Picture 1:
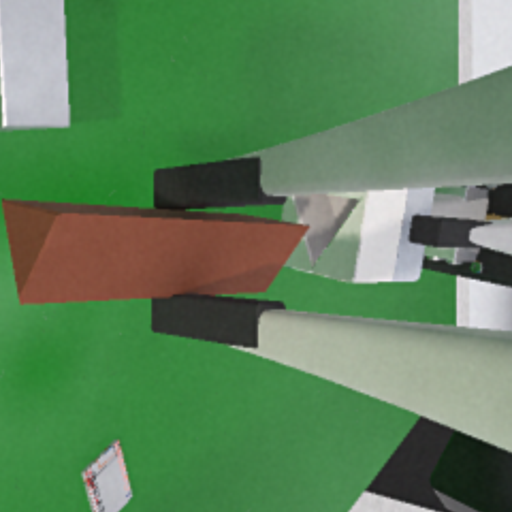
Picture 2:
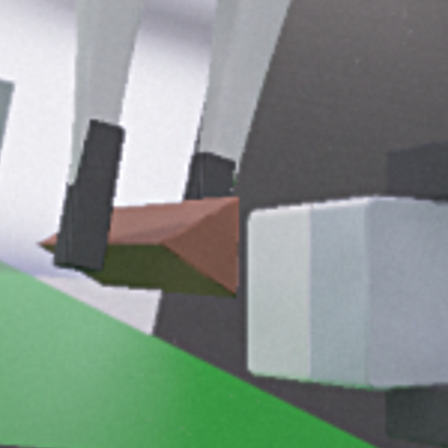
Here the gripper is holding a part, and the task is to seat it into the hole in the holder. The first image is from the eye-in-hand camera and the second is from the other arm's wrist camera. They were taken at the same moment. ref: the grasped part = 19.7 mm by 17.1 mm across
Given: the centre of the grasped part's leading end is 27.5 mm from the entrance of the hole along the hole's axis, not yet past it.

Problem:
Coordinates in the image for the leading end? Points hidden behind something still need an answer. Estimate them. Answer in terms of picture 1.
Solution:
[273, 244]
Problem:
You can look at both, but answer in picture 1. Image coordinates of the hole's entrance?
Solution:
[320, 217]
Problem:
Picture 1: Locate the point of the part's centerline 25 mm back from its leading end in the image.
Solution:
[197, 242]
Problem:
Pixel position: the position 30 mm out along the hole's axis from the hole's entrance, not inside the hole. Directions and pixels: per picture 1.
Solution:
[241, 212]
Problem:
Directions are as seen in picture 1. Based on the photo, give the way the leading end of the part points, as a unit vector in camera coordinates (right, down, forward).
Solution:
[0.76, 0.02, 0.65]
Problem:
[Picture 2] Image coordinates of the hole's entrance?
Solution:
[323, 292]
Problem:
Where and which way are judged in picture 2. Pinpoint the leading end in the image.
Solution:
[213, 246]
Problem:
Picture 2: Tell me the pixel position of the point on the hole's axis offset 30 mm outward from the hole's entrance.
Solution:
[234, 292]
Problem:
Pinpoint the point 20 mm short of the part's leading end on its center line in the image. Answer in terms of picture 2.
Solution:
[165, 246]
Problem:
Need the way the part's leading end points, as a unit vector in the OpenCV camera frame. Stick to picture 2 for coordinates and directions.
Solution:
[0.62, 0.02, -0.79]
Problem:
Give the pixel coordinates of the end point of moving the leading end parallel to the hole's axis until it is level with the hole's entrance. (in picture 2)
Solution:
[293, 240]
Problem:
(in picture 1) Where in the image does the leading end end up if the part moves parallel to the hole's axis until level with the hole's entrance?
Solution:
[344, 246]
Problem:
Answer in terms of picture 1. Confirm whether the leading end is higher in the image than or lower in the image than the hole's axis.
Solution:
lower
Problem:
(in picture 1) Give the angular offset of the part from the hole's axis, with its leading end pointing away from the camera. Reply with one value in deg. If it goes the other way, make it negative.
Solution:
2
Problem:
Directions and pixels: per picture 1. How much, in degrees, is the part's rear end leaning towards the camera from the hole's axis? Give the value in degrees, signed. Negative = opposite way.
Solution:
2
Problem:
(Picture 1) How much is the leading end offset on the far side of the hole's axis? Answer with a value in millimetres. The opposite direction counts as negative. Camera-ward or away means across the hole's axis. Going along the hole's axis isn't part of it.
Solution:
-8.0
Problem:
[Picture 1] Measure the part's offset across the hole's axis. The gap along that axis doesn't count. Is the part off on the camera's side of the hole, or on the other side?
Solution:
the camera's side
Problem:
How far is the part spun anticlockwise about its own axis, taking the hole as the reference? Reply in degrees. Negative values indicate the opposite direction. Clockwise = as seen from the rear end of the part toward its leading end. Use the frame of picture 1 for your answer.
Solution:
0
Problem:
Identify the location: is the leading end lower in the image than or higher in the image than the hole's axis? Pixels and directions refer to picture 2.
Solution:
higher
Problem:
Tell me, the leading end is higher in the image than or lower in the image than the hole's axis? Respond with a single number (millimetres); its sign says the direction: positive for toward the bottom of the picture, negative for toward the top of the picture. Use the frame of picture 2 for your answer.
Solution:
-9.0
